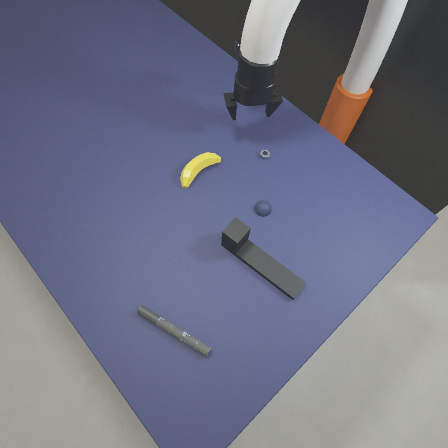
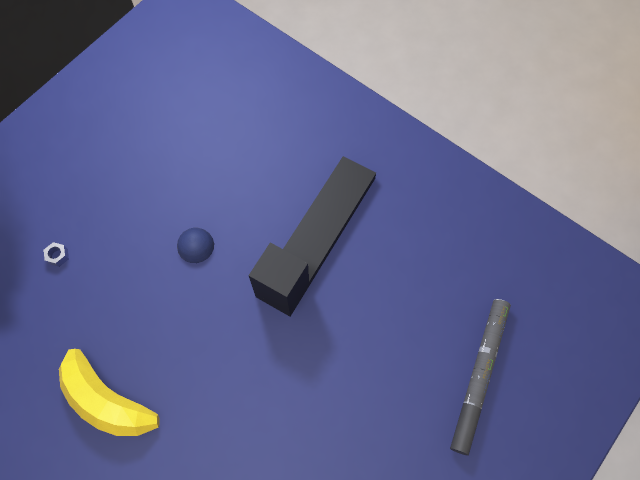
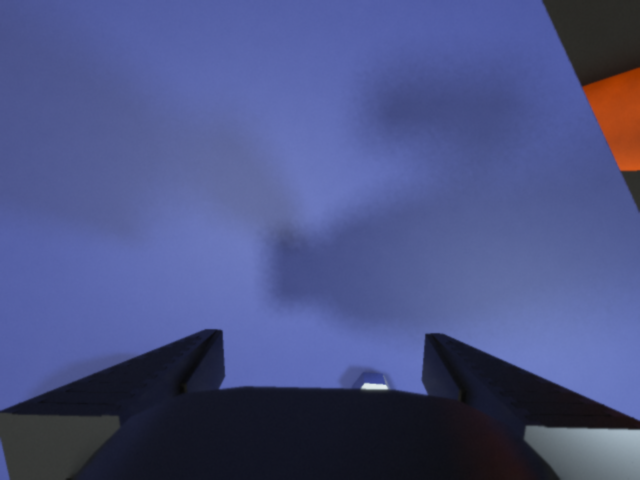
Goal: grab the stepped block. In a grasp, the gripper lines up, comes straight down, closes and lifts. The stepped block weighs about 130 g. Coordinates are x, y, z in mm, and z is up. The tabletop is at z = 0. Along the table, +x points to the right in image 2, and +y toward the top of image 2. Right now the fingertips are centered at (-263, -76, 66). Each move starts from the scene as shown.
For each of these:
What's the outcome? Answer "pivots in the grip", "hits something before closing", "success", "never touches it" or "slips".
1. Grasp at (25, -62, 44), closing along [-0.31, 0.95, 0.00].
slips
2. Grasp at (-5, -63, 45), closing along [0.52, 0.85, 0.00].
success
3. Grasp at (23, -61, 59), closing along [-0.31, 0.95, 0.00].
slips
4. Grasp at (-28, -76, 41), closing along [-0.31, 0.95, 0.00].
slips
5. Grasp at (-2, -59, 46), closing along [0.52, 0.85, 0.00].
success
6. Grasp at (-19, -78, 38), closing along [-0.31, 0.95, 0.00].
slips
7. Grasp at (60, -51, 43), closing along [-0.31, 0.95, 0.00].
never touches it
